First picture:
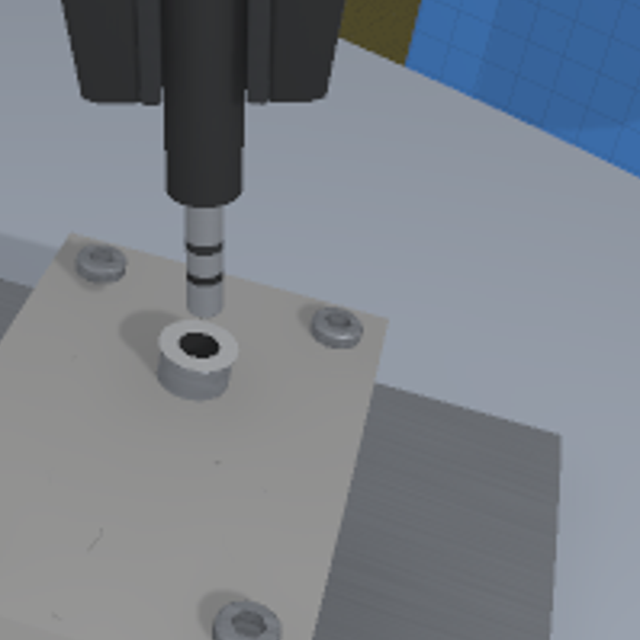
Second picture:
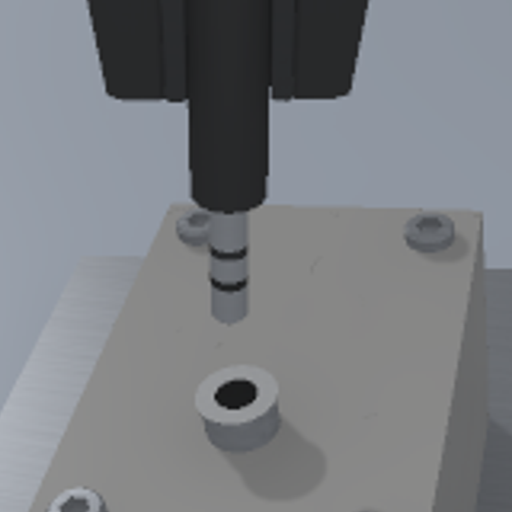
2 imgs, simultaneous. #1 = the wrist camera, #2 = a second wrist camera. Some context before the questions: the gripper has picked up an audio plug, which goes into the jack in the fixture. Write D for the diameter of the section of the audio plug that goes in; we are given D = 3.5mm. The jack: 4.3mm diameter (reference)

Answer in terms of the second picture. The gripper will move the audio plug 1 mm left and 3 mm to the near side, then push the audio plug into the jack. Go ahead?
No. Tilt the audio plug's tail end 9° left, pivoting on its bottom. Then make that move, and slide it straight in.
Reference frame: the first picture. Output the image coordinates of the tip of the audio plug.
[205, 310]
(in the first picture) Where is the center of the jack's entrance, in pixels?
[198, 345]
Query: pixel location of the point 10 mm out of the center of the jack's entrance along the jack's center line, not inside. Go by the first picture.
[214, 265]
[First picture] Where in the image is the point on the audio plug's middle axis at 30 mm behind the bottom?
[203, 25]
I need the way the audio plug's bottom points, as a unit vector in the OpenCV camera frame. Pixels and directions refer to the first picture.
[0.01, 0.75, 0.67]
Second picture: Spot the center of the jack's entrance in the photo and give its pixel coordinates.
[236, 394]
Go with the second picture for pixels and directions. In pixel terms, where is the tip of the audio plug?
[229, 316]
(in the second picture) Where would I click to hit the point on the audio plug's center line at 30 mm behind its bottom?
[228, 28]
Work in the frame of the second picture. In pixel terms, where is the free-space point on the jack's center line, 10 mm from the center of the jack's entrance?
[219, 315]
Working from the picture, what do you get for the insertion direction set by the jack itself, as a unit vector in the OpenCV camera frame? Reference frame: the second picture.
[0.16, 0.72, 0.67]
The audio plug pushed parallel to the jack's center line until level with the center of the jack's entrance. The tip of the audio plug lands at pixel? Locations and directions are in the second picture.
[240, 369]
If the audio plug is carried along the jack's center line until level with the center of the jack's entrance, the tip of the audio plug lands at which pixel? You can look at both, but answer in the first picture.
[194, 366]
